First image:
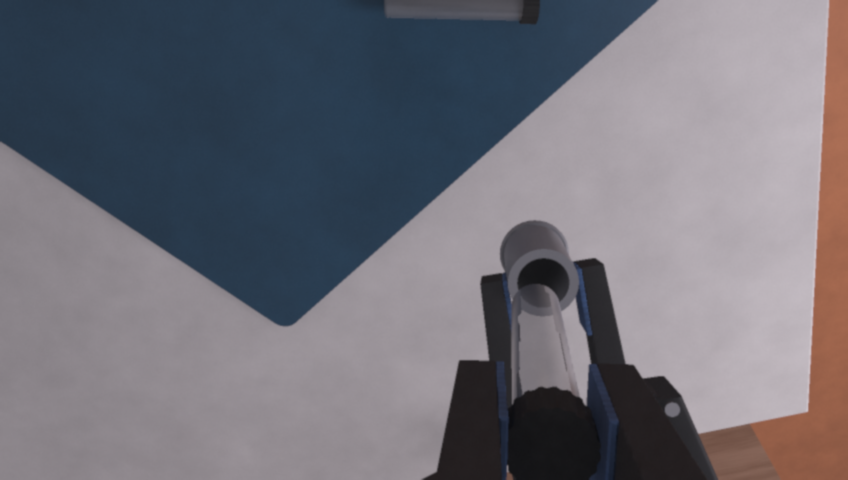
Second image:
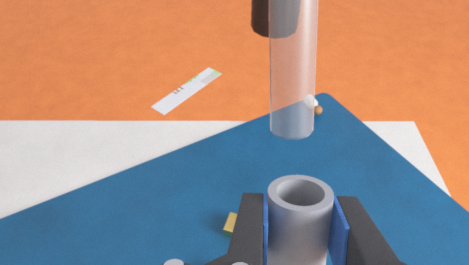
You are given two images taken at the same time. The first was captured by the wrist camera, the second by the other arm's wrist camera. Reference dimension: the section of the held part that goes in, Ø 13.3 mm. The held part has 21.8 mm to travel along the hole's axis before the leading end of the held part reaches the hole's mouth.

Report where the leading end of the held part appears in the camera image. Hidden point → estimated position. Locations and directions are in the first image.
(535, 305)
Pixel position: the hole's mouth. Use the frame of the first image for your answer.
(543, 283)
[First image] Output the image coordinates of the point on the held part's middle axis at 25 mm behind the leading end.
(538, 338)
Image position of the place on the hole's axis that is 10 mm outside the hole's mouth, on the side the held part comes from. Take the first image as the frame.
(546, 293)
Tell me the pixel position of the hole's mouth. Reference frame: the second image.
(300, 191)
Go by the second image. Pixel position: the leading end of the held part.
(291, 131)
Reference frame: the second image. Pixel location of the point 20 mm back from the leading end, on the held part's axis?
(292, 69)
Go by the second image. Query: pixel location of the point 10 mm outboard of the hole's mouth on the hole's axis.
(302, 165)
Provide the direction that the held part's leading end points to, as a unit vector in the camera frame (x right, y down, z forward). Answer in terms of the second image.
[0.05, 0.91, 0.41]
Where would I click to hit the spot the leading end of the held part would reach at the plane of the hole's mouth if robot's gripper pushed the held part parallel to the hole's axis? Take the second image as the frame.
(288, 190)
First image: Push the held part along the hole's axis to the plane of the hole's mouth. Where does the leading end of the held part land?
(529, 282)
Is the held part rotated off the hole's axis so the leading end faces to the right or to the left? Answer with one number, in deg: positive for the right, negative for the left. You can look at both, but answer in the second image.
+2.5
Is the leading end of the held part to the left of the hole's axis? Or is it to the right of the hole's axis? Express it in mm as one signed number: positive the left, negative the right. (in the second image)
+4
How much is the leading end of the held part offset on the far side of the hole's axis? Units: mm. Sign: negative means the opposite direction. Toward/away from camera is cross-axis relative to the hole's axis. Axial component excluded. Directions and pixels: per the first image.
-1
